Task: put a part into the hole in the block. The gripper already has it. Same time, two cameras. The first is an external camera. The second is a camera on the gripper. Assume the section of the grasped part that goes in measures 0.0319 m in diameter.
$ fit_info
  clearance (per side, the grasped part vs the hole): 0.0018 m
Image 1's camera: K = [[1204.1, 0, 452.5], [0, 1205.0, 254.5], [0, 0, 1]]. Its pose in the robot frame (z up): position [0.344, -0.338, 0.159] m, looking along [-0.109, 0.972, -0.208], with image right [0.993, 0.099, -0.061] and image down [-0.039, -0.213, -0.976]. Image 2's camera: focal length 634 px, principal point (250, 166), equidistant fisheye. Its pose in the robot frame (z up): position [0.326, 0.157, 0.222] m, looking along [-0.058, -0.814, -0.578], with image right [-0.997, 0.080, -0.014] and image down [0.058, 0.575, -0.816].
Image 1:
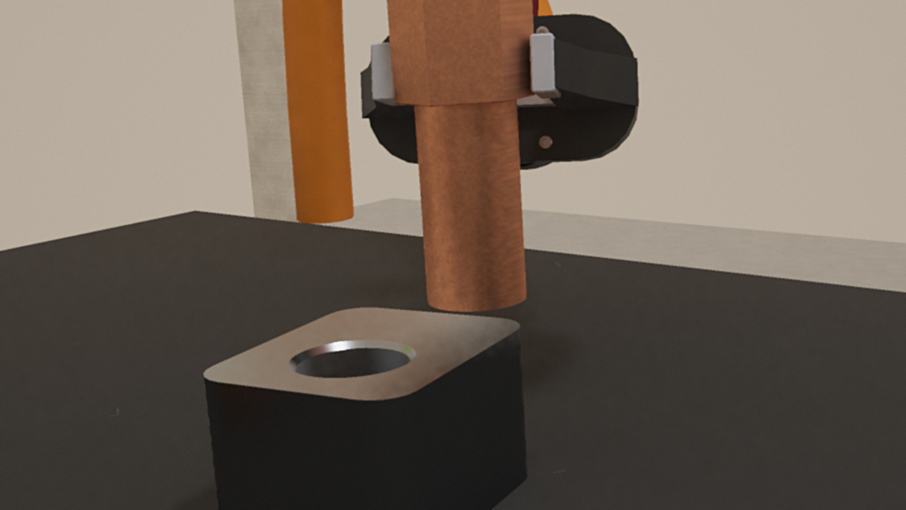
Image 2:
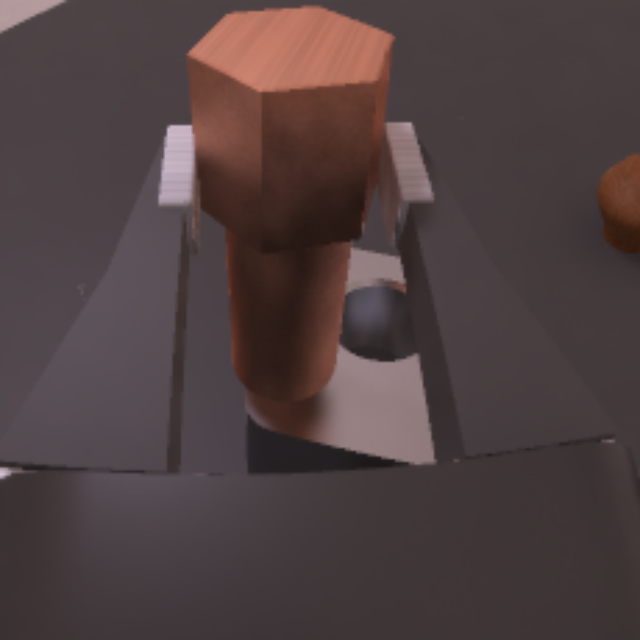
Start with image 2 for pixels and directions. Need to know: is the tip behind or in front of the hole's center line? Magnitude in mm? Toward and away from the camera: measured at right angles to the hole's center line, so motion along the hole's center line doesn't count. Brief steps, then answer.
Image 2: tip at (284, 359), hole at (381, 317)
Image 1: tip at (477, 298), hole at (352, 358)
Let g be the gap along the axis, d the offset away from image 2's camera, and s the offset to the right in image 2
s ≈ -29.9 mm
In image 2 it looks -18.3 mm out along the axis: 0.67 g + 0.74 d + 0.07 s = -18.3
In image 1 it looks 15.5 mm out along the axis: 0.96 g - 0.25 d + 0.13 s = 15.5
Solving: g = 11.7 mm, d = -32.5 mm
=> 32.5 mm in front
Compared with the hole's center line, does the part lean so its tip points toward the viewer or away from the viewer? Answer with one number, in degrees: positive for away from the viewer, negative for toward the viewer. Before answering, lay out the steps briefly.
If it were straight, the part would be seen about 37° from end-on
It's seen about 37° from end-on
Its top leans 37 - 37 = 0°
=> 0
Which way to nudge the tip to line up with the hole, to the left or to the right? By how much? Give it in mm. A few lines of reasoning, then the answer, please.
Tip at (284, 359), hole at (381, 317)
Gap along the axis ≈ 11.7 mm
Pushed straight in, it lands at (283, 380)
Its miss has a component of 88.4 px to the left
Scale that way ≈ 2.96 px/mm
Offset = 88.4 / 2.96 = 29.9 mm
=> 29.9 mm right
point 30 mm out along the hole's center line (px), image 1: (344, 263)
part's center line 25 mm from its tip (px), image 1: (472, 222)
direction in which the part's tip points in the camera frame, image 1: [0.06, 0.98, 0.21]
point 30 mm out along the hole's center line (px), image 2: (392, 256)
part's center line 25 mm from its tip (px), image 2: (286, 305)
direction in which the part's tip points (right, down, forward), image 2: [0.01, 0.82, 0.58]
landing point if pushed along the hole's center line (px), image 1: (479, 333)
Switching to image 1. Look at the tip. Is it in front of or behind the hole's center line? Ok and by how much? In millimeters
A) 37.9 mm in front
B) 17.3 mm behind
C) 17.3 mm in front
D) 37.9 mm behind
B
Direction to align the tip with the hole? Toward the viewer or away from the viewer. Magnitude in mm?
17.3 mm toward
